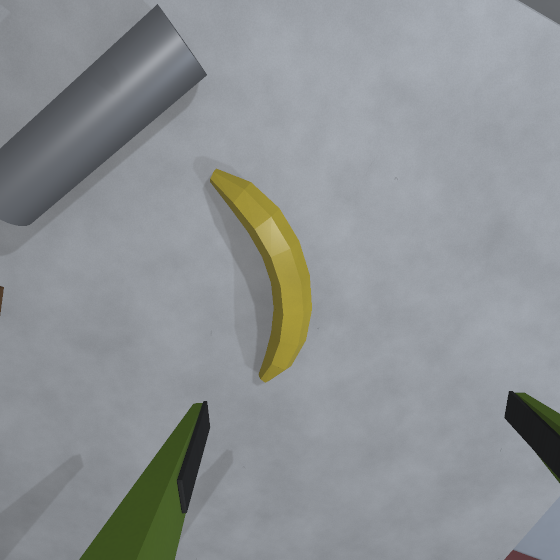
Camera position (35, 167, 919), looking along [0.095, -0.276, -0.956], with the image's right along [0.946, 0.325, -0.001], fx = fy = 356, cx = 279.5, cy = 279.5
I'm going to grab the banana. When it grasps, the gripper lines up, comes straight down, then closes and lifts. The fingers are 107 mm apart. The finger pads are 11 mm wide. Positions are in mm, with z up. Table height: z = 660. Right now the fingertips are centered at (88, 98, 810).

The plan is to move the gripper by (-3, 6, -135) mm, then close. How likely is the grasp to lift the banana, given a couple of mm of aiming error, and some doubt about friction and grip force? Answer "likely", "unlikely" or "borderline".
borderline
